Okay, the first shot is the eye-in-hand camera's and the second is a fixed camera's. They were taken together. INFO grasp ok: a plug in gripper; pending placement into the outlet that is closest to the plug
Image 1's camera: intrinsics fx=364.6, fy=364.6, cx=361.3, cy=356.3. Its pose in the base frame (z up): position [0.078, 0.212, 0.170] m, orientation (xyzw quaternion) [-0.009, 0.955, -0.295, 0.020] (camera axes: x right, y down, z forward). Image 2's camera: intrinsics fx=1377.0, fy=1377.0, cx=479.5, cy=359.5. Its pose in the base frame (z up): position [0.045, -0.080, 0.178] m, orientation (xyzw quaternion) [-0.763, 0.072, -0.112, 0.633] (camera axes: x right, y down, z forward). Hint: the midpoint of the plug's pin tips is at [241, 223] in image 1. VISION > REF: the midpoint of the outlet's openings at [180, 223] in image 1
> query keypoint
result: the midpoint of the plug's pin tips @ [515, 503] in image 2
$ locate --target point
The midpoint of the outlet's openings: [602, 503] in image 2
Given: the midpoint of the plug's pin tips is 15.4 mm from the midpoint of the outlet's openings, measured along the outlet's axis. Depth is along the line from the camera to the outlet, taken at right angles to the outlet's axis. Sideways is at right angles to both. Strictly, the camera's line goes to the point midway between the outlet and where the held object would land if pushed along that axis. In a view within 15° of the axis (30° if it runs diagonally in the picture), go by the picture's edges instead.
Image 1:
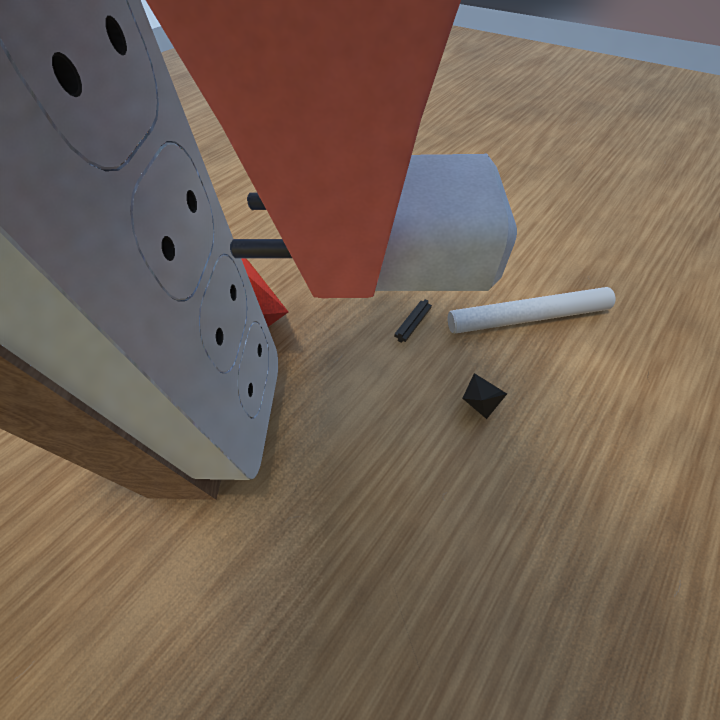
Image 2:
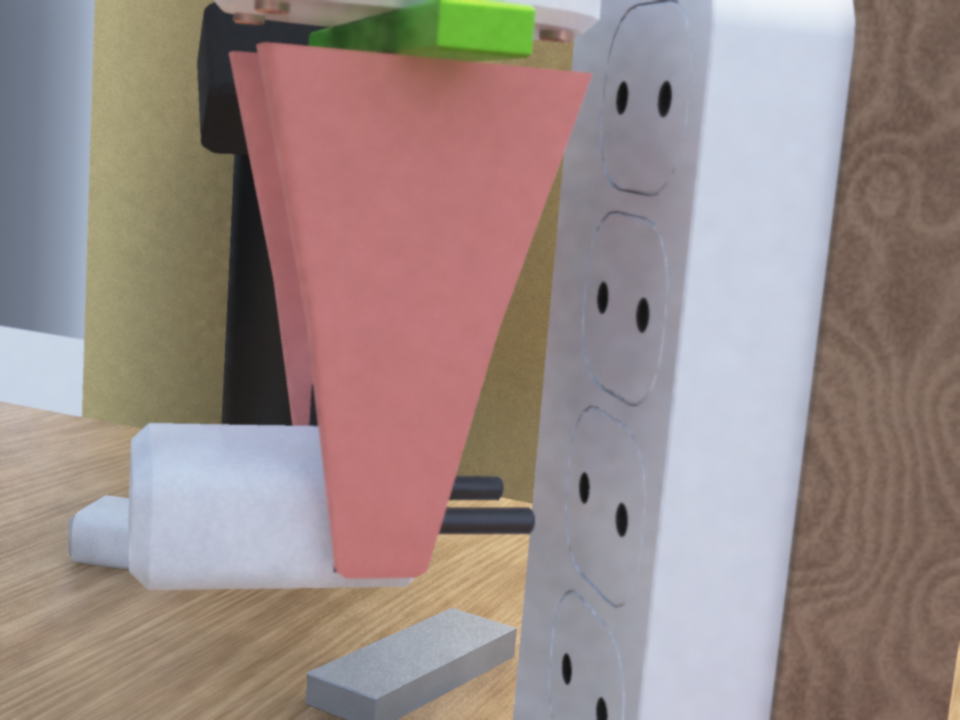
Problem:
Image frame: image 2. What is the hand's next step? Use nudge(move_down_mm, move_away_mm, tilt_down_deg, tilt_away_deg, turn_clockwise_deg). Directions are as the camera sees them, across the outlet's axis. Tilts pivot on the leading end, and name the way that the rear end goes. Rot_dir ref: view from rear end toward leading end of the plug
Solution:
nudge(-0.2, -0.1, 0, 0, 0)
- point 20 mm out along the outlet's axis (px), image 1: [259, 222]
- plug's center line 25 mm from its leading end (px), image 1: [341, 222]
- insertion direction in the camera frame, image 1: [-1.00, -0.01, 0.04]
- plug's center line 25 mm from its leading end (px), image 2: [369, 503]
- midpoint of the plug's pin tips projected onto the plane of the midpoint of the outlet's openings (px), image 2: [602, 504]
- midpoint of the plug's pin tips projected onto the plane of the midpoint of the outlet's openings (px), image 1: [181, 224]
